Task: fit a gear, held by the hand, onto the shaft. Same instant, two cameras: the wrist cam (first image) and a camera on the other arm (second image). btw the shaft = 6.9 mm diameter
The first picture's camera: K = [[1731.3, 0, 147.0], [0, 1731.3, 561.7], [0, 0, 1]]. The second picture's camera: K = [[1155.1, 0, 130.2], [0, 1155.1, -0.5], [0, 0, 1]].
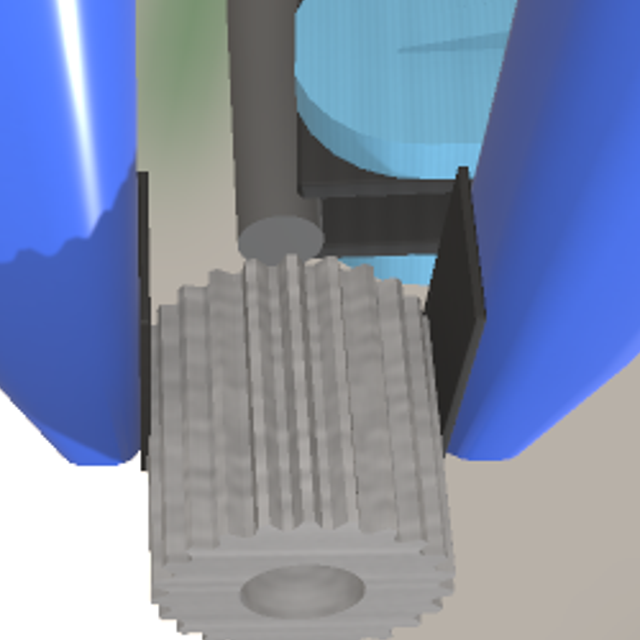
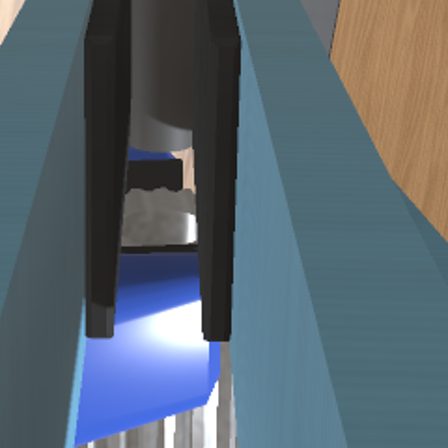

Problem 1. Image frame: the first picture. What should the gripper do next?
It's lined up and straight, so guide it straight on.
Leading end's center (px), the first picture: x=286, y=340
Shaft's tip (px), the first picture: x=280, y=242
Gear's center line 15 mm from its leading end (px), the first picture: x=296, y=510
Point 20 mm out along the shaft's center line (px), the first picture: x=293, y=459
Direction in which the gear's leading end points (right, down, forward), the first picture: [-0.02, -0.89, 0.45]
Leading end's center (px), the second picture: x=162, y=227
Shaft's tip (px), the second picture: x=161, y=140
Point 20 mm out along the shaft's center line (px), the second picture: x=159, y=324
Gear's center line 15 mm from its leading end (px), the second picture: x=161, y=362
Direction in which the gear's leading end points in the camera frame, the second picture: [0.00, -0.98, -0.21]
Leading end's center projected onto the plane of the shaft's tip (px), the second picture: x=163, y=140
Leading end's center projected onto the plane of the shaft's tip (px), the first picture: x=280, y=244
